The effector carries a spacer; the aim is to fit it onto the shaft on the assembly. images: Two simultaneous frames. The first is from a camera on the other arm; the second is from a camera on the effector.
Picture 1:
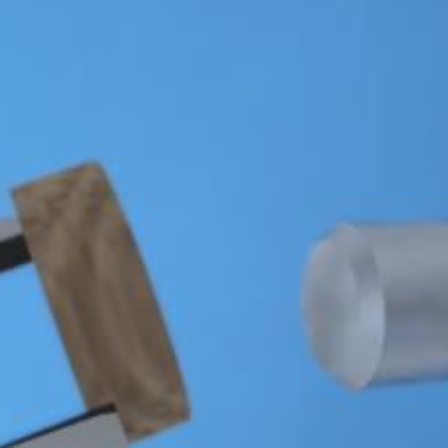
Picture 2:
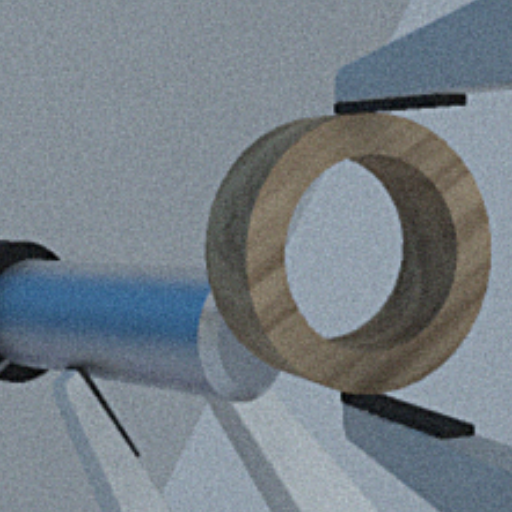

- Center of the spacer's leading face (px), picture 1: [141, 289]
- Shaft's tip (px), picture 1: [328, 306]
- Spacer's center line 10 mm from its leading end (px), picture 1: [64, 317]
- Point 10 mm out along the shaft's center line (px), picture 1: [249, 311]
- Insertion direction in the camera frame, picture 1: [0.93, -0.02, 0.37]
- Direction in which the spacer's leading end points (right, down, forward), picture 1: [0.92, -0.33, 0.21]
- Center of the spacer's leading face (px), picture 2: [323, 246]
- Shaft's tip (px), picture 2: [255, 336]
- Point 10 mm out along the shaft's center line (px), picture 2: [309, 342]
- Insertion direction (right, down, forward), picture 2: [-0.60, 0.05, 0.80]
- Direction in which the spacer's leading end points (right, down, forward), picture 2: [-0.29, 0.00, 0.96]
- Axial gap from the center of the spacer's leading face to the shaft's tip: 18 mm
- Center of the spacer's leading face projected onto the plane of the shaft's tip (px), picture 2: [219, 244]
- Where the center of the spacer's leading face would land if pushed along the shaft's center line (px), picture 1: [278, 281]
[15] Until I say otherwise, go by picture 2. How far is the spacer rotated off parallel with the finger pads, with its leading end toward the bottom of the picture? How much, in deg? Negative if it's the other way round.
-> 0
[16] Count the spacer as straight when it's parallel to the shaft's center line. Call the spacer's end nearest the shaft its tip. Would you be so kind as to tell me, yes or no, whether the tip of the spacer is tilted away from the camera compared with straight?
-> Yes
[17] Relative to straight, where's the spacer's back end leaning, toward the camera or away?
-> It's leaning toward the camera.
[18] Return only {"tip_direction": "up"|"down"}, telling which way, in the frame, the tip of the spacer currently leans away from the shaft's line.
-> {"tip_direction": "up"}
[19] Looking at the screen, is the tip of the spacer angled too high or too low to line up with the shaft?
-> Too high
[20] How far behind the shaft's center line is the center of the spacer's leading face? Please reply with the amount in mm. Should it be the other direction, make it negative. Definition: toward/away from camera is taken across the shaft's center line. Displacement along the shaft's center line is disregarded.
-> -8
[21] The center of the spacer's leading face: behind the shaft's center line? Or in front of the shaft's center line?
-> In front
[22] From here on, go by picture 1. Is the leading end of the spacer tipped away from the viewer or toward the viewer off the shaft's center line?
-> Toward
